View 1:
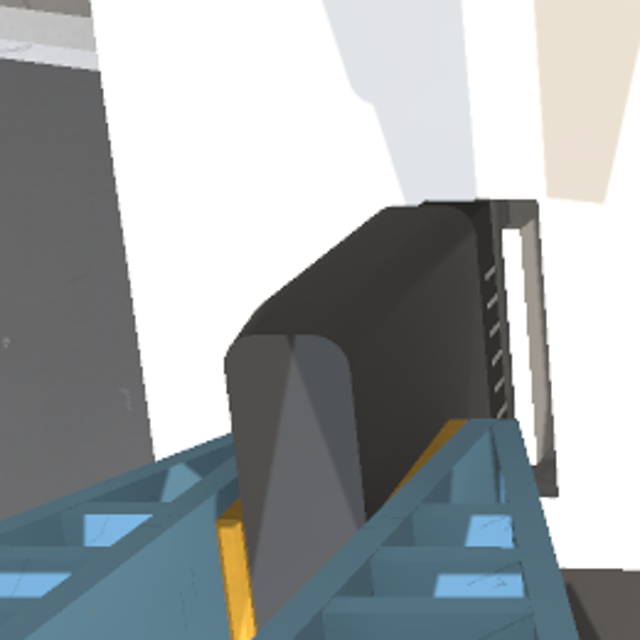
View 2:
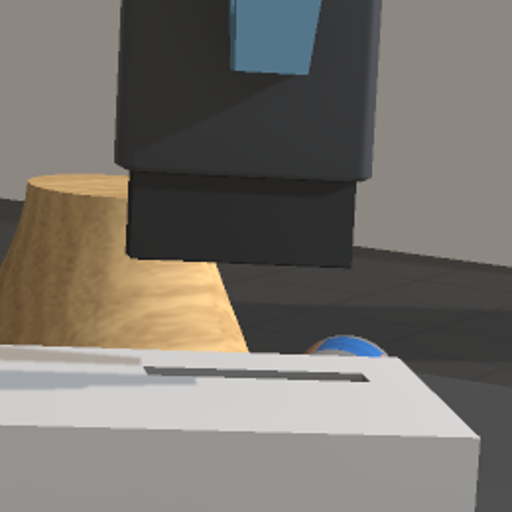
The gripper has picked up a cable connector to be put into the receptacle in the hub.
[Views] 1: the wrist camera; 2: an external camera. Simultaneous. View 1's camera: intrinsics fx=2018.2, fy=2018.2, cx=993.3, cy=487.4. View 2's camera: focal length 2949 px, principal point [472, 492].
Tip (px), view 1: [471, 363]
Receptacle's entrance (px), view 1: [517, 352]
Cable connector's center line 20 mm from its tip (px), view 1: [414, 434]
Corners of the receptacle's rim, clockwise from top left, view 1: [473, 198], [538, 199], [559, 498], [498, 496]
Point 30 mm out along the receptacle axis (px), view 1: [423, 452]
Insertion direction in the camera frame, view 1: [0.04, -0.34, 0.94]
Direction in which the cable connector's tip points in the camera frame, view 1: [-0.01, -0.34, 0.94]
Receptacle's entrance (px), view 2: [256, 374]
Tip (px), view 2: [238, 261]
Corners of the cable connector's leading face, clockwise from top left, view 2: [125, 254], [344, 264], [351, 268], [129, 259]
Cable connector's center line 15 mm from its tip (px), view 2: [244, 148]
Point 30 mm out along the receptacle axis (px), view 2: [269, 151]
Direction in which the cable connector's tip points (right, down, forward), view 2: [-0.06, 0.98, 0.17]
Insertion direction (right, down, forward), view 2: [-0.07, 0.97, 0.22]
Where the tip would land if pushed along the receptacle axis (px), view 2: [232, 373]
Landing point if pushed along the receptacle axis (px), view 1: [515, 319]

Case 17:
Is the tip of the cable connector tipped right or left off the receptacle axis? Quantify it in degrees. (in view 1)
3° left

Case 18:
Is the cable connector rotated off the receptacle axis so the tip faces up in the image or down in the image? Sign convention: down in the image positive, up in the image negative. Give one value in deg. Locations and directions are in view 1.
0

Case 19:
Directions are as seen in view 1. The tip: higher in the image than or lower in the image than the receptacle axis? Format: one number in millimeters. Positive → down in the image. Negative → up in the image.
-3.3

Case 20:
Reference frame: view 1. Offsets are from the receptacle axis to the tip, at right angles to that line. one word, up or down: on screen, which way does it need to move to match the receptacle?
down

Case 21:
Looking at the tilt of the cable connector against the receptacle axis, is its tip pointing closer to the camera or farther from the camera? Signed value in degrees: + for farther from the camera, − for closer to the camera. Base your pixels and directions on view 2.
-3

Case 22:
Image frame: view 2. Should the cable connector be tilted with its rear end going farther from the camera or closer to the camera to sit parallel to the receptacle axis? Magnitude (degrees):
3° closer
